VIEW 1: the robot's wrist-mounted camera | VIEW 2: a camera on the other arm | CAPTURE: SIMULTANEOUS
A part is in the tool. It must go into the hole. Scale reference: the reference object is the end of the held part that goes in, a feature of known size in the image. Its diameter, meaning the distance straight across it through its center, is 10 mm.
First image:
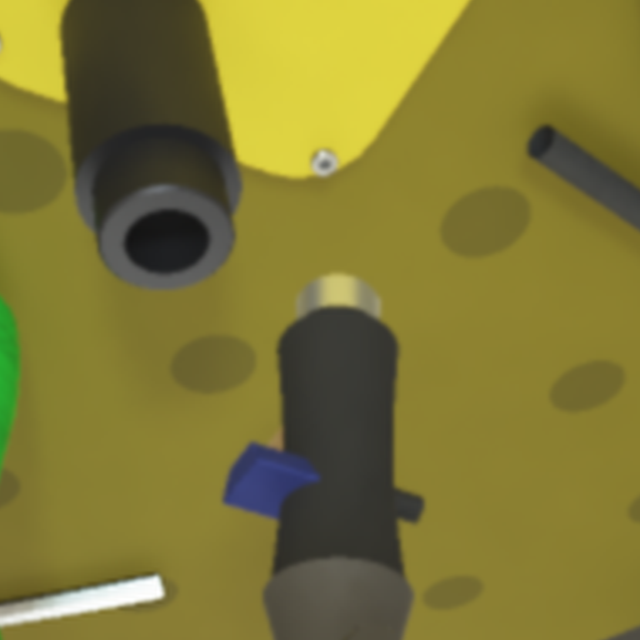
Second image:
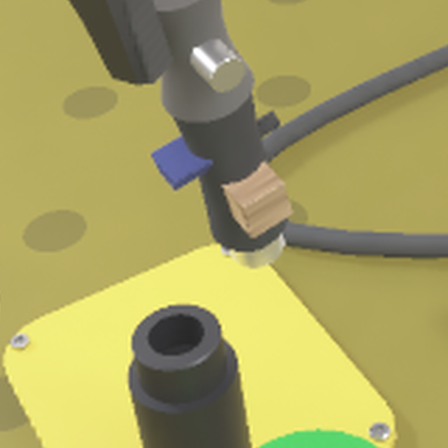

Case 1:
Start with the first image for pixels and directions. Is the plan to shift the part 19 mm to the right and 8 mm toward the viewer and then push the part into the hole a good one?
No. That move goes the wrong way. Swing the part's back end 10.5° to the right, pivoting on its leading end. Shift the part 19 mm to the left and 8 mm toward the viewer. Then slide it straight in.
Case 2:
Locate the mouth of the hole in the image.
(167, 242)
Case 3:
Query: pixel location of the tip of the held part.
(337, 303)
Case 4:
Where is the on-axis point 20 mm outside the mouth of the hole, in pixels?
(186, 368)
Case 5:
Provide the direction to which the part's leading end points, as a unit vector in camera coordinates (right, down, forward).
[0.00, -0.82, 0.57]
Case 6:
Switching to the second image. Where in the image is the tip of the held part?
(257, 247)
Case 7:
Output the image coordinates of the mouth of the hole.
(176, 334)
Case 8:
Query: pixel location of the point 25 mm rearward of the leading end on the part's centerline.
(228, 156)
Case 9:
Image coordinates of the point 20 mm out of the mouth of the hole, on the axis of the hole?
(159, 250)
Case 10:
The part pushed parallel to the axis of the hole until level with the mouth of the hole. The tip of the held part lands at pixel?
(261, 277)
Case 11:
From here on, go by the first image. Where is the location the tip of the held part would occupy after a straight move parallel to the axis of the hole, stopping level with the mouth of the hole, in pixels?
(327, 260)
